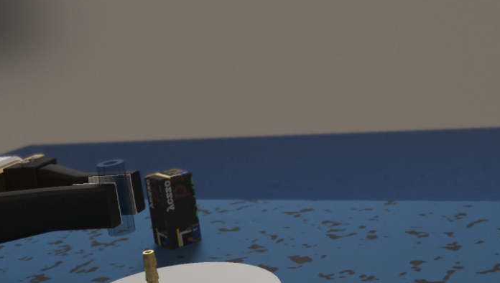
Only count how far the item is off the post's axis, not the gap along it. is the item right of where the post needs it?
no
